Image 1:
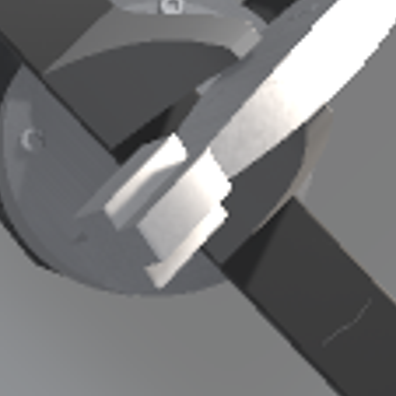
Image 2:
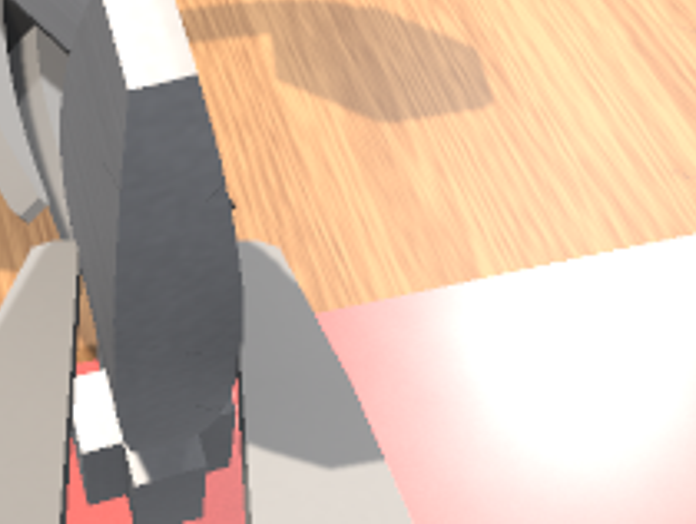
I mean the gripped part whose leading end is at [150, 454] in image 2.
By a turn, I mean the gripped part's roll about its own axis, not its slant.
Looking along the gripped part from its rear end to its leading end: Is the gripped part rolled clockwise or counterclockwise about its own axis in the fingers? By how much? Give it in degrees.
14.9° counterclockwise
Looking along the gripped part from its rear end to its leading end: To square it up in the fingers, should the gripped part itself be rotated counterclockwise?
No
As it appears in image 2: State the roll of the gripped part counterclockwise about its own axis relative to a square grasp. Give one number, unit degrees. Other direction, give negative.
14.9
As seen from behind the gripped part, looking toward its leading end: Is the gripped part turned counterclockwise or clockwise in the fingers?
Counterclockwise
